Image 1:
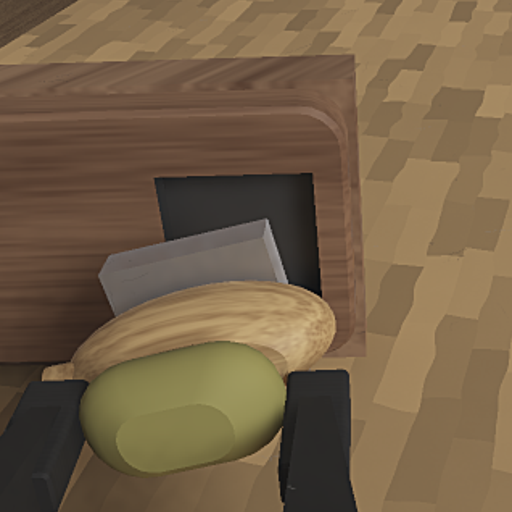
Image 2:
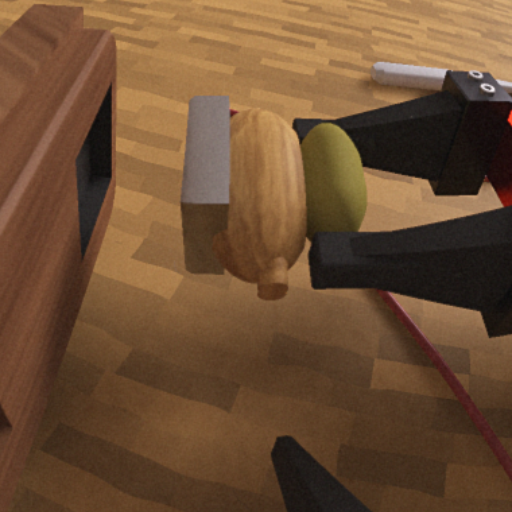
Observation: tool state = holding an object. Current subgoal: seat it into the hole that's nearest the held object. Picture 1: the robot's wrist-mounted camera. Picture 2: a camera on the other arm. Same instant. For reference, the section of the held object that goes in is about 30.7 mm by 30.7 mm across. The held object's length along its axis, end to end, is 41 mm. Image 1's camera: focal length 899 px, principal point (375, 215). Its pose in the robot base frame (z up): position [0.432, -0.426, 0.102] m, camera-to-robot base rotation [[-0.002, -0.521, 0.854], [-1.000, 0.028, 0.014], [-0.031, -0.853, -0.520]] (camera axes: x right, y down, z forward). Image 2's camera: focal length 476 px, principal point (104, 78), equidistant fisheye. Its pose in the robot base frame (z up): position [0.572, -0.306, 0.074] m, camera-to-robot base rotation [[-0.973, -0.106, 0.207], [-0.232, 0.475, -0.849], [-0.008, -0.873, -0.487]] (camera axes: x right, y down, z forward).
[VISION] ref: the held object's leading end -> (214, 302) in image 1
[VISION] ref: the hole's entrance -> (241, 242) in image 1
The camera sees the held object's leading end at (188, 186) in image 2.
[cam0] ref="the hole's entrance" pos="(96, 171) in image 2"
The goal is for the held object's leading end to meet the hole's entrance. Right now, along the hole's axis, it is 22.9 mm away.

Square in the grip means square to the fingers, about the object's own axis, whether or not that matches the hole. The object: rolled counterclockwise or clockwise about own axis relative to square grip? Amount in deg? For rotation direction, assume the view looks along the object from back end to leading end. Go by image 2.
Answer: counterclockwise, 11.9 degrees
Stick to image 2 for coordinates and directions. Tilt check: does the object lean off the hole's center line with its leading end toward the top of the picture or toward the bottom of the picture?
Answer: down
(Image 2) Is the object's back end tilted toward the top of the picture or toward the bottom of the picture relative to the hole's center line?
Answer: up
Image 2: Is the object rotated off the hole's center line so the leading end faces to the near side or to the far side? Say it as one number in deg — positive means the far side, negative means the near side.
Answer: 3.7
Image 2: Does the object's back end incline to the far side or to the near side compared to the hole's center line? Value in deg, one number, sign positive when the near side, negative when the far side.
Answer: 3.7
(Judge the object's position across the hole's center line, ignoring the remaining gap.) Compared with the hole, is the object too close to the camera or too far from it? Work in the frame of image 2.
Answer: Too close
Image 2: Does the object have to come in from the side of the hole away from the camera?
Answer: No
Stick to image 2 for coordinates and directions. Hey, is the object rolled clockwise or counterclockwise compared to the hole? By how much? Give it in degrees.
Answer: counterclockwise, 11.9 degrees
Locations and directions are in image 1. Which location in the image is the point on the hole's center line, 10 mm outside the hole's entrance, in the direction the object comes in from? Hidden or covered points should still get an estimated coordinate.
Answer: (235, 268)
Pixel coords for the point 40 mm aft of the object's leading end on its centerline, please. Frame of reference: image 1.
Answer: (177, 433)
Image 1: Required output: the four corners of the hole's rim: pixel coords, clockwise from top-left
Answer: (153, 177), (312, 172), (322, 301), (176, 305)
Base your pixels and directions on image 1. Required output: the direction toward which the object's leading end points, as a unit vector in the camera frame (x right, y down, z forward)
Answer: [-0.02, -0.41, 0.91]
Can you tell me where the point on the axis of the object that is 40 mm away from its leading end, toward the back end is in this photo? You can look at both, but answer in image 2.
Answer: (353, 185)
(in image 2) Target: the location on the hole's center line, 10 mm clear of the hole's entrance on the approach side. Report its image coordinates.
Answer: (136, 176)
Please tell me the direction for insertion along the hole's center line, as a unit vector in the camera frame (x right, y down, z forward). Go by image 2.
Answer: [-0.97, -0.11, 0.21]
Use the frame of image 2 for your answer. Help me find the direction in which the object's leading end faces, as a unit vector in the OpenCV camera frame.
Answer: [-0.97, 0.01, 0.25]
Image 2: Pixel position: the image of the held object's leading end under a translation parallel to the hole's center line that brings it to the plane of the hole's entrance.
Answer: (94, 173)
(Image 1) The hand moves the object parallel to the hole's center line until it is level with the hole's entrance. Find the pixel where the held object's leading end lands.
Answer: (230, 238)
